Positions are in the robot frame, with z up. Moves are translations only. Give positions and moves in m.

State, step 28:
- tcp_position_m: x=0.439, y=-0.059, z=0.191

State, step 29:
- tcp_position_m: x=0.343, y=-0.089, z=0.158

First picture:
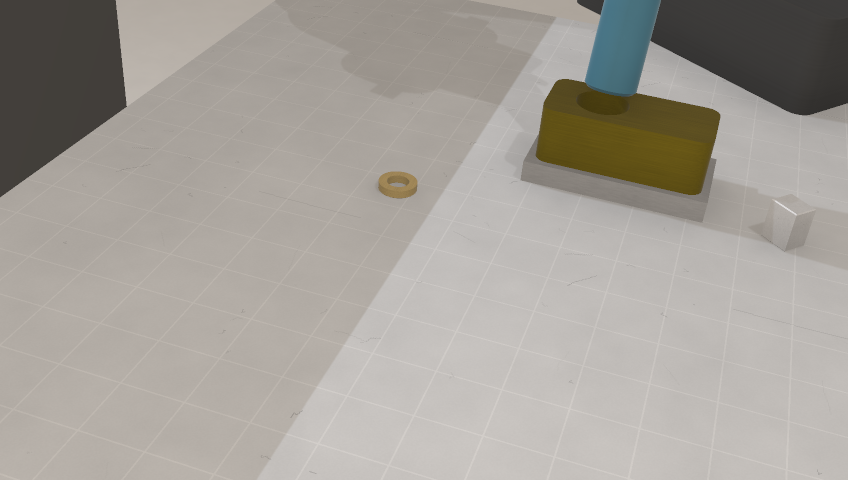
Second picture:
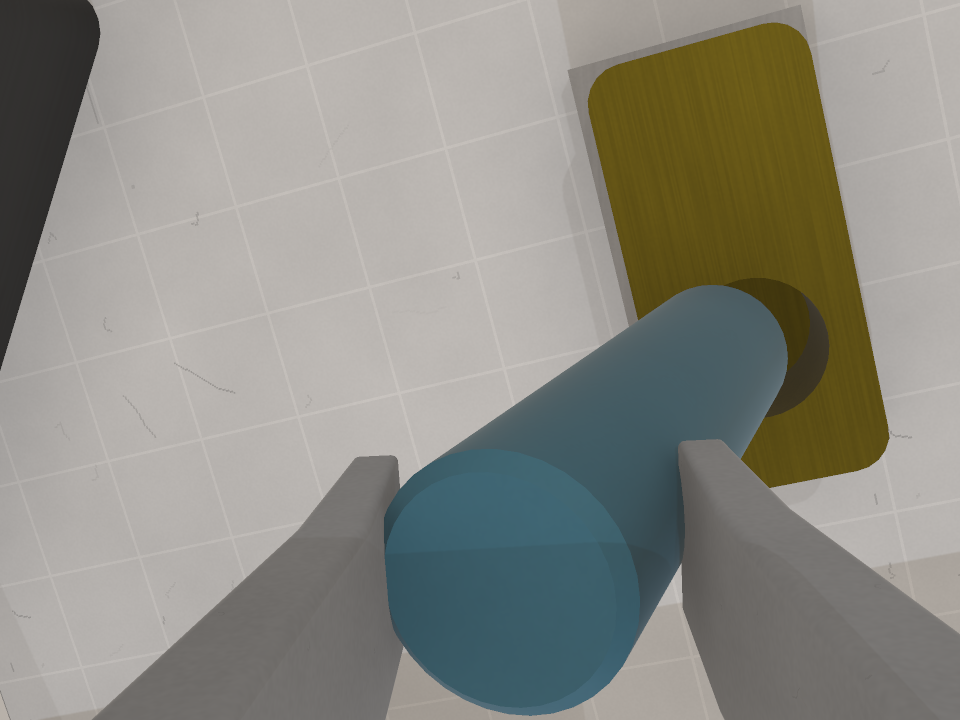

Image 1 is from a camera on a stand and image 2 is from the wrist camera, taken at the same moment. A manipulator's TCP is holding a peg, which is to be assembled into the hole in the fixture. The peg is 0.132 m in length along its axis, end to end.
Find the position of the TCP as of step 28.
x=0.439, y=-0.059, z=0.191
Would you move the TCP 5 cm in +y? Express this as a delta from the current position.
x=0.000, y=0.050, z=0.000
